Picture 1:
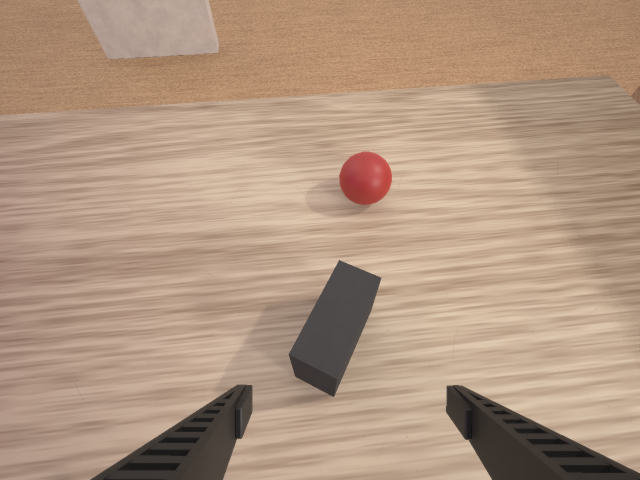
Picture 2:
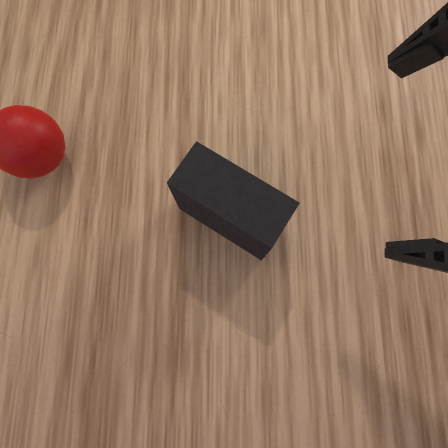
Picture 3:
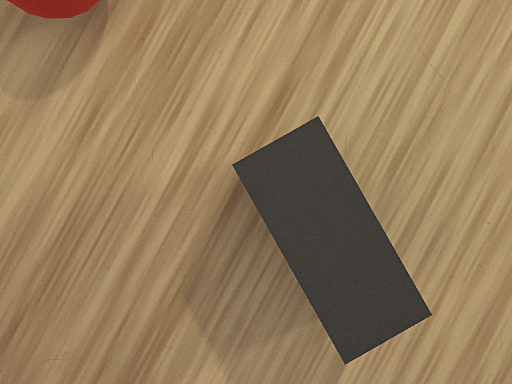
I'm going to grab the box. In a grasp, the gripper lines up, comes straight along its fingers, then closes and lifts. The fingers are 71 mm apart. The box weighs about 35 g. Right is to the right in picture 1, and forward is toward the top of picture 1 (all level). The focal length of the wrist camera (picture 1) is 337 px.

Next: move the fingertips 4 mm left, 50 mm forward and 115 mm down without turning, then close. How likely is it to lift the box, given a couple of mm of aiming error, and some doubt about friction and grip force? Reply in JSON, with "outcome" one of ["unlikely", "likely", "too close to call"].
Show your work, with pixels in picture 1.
Open fingertips: (281, 350) and (378, 350)
Their height above the table: 16 mm
Way in: clear.
The fingers overlap it by 53 mm from their tips.
Width at the pads: 41 mm
Once gripped, the pads press on it about 5° from head-on.
Weight: about 35 g
Center of mass: (336, 329)
The pads can hold that.
Answer: {"outcome": "likely"}

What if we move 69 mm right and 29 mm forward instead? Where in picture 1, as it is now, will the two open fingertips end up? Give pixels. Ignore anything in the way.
(425, 322) and (597, 322)

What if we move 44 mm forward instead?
(263, 288) and (424, 289)

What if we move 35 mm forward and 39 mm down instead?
(273, 337) and (409, 337)
